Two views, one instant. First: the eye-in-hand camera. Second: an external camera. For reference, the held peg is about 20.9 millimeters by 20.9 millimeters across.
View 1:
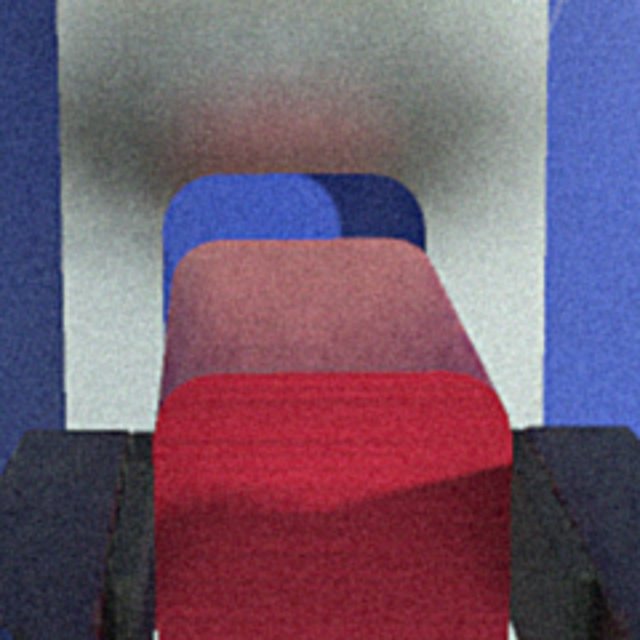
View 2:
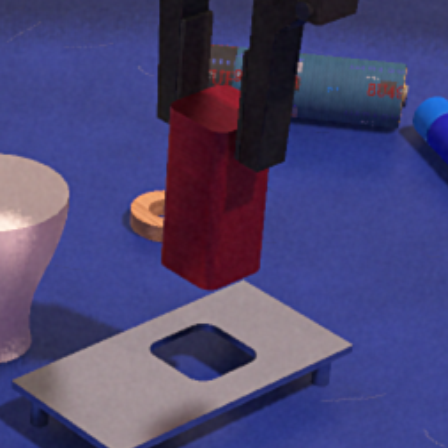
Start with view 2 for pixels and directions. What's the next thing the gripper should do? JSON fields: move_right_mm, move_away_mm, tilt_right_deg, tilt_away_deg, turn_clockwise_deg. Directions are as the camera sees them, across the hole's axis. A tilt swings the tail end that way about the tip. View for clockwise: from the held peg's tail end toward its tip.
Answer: {"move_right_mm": -0.1, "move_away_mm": 0.0, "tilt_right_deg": 0, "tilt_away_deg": 0, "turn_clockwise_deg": 0}
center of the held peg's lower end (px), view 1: x=304, y=370
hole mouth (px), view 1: x=294, y=303
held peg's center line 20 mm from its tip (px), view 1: x=315, y=434
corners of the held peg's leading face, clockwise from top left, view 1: x=170, y=240, x=438, y=238, x=437, y=497, x=174, y=499
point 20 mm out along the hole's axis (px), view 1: x=301, y=351
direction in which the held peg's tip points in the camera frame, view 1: [0.02, -0.17, 0.99]
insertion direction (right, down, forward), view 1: [0.02, -0.17, 0.99]
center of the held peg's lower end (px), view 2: x=210, y=264
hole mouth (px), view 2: x=203, y=351
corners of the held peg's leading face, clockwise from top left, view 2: x=154, y=261, x=212, y=237, x=265, y=268, x=208, y=293
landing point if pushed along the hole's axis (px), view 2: x=203, y=351
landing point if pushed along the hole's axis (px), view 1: x=294, y=303
